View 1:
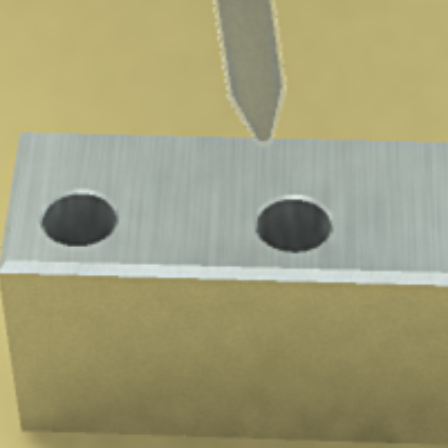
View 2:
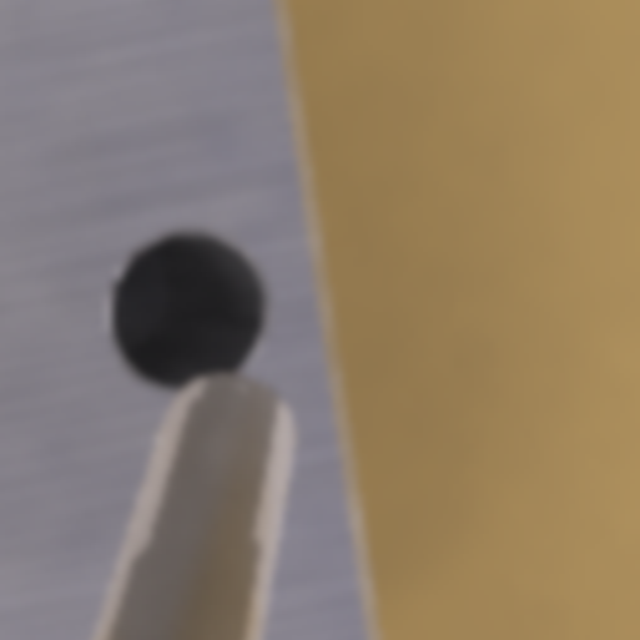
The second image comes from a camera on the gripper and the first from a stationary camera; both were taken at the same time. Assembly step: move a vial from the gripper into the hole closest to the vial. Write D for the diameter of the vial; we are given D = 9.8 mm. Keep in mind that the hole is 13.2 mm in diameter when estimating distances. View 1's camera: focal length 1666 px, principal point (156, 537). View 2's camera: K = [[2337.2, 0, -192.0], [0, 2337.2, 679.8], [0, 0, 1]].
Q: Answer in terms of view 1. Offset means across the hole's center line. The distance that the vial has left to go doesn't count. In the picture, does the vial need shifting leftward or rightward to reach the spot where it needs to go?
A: It needs shifting rightward.
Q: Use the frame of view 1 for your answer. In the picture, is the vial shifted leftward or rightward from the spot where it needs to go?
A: It's shifted leftward.
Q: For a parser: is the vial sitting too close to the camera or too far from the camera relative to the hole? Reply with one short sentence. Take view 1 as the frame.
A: It is too far from the camera.
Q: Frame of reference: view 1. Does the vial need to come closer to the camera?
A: Yes.
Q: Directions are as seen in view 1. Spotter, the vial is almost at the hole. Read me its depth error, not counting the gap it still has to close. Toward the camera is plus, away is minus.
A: -1 mm
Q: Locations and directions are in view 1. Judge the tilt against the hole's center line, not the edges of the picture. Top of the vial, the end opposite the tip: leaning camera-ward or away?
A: Away
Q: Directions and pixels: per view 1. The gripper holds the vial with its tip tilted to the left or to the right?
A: The tip is tilted to the right.
